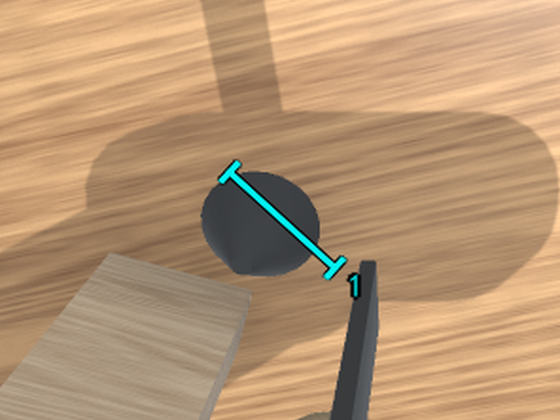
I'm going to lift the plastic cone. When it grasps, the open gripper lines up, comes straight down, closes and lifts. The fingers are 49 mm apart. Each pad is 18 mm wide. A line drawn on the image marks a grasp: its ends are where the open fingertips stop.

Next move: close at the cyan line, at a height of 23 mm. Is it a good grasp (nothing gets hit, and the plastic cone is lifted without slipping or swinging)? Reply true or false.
false
